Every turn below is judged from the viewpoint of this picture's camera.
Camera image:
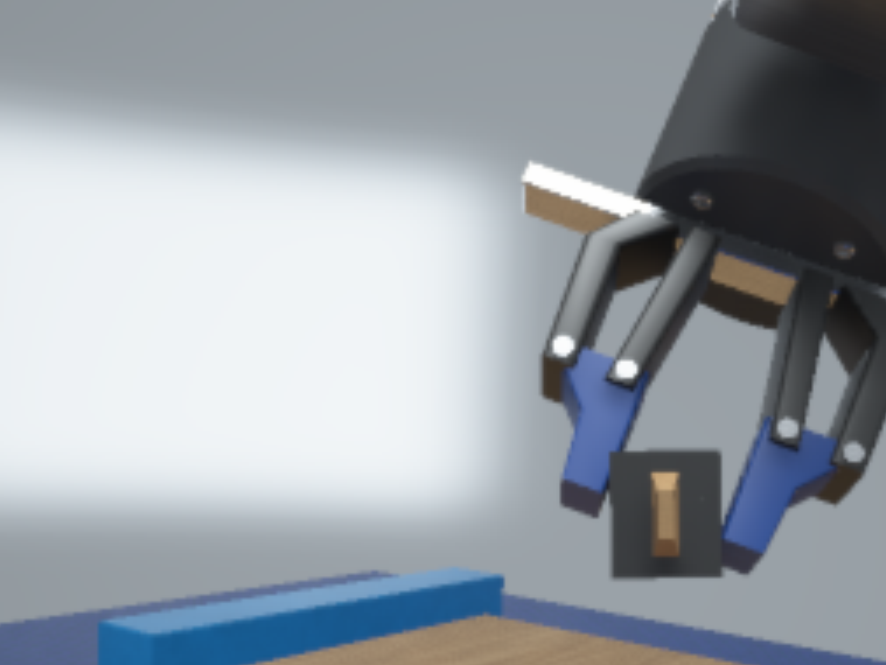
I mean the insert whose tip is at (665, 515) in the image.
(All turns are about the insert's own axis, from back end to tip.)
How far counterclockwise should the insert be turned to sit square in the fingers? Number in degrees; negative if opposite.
-22
